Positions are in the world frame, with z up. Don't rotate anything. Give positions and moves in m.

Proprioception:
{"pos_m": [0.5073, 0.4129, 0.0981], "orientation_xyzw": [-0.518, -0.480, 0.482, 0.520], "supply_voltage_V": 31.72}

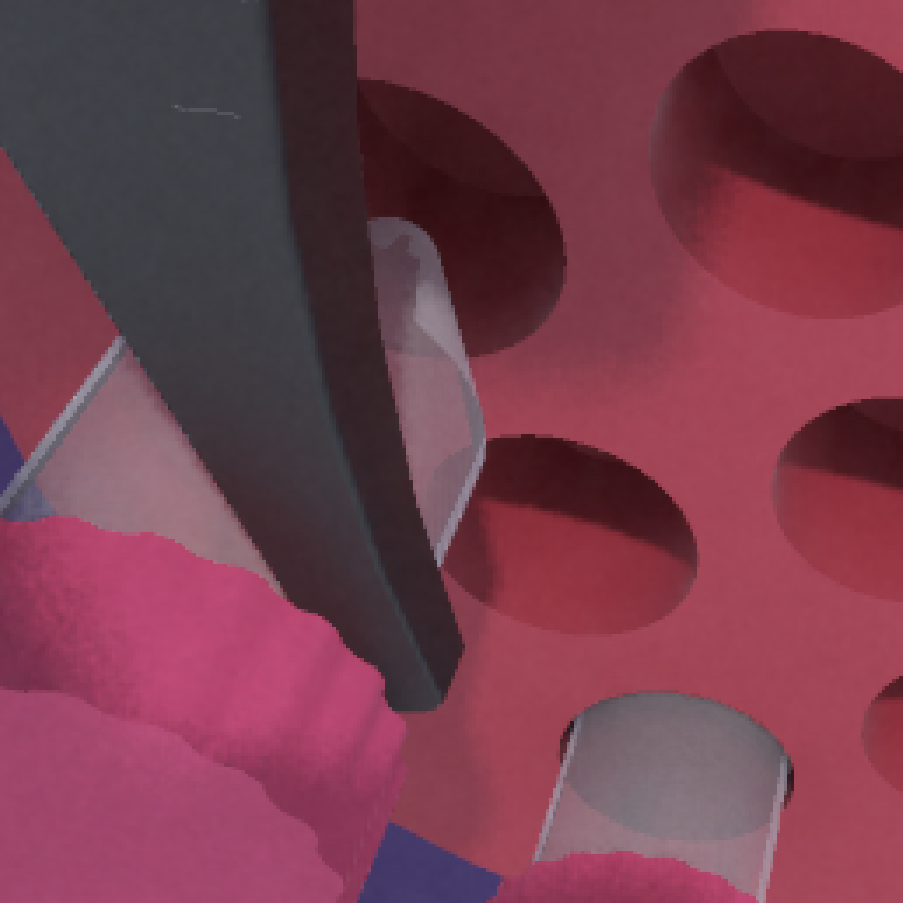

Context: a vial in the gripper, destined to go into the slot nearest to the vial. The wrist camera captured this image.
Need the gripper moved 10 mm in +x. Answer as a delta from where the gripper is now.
[0.0100, 0.0000, 0.0000]
